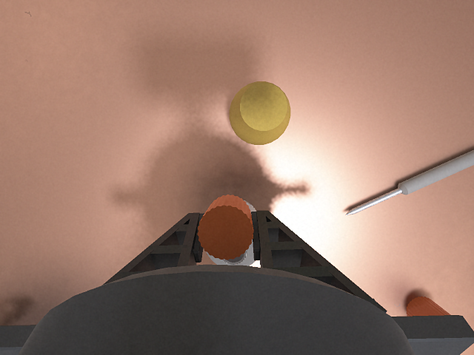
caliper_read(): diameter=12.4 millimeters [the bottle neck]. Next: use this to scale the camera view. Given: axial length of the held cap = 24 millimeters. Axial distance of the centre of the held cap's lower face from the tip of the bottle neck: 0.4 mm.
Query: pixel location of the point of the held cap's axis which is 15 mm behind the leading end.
(227, 225)
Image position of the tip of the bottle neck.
(233, 251)
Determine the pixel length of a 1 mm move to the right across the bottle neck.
2.2
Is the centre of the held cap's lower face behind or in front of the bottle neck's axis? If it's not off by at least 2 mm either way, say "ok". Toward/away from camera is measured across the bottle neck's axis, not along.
in front
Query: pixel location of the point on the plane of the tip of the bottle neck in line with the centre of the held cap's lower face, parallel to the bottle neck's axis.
(229, 216)
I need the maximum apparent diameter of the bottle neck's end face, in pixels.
27
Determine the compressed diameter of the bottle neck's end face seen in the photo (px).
26
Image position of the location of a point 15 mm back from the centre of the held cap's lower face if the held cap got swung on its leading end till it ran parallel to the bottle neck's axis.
(227, 226)
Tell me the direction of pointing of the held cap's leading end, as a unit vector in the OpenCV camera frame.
[0.02, -0.08, 1.00]
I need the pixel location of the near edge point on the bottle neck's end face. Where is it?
(234, 238)
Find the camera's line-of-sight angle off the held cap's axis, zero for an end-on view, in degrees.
14.2
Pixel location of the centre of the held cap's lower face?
(229, 216)
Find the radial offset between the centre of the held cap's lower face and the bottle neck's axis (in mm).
16.8
